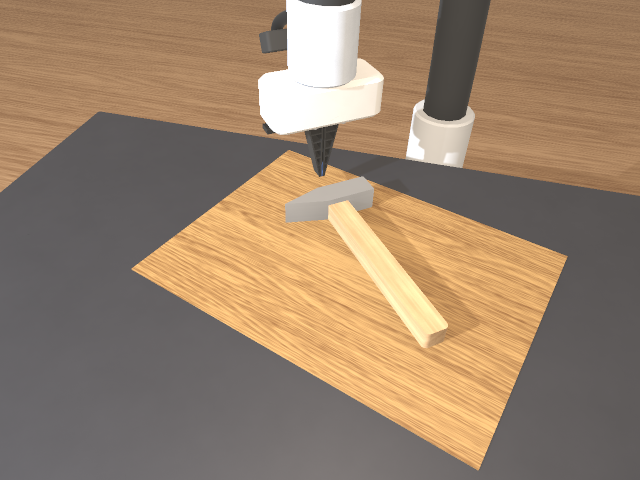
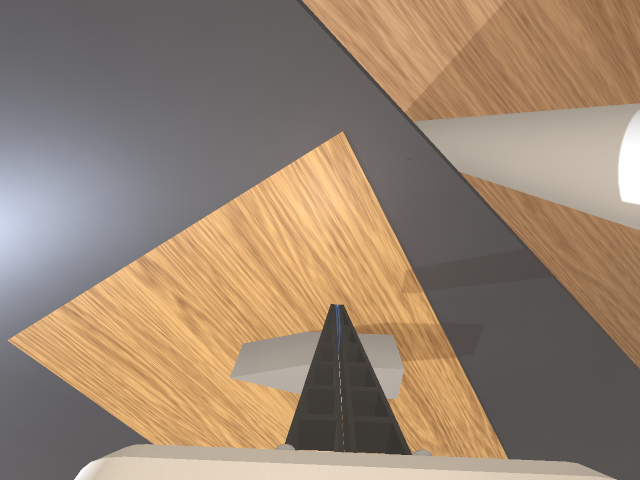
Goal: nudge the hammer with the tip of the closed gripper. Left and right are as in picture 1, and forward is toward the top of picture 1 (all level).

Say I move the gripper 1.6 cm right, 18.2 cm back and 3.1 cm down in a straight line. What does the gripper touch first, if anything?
The hammer
